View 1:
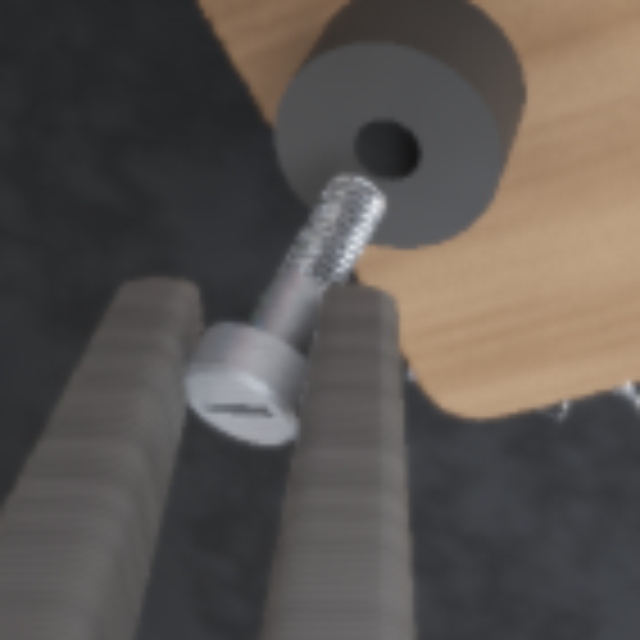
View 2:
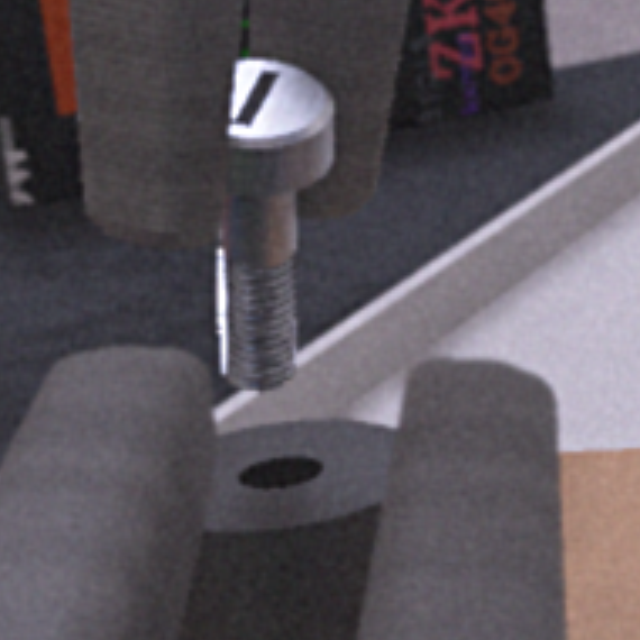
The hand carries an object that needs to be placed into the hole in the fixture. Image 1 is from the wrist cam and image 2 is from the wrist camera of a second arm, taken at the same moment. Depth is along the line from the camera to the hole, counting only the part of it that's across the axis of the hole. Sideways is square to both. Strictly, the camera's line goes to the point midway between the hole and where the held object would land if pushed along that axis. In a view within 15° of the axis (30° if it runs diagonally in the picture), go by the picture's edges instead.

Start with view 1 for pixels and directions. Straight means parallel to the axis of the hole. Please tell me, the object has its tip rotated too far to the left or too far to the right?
Too far to the right.
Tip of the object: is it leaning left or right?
Right.
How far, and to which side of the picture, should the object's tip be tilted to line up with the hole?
3° to the left
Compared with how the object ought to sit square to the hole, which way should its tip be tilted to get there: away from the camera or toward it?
Away from the camera
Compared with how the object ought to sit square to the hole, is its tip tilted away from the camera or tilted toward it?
Toward it
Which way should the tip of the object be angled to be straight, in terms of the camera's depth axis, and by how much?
Away from the camera, 21°
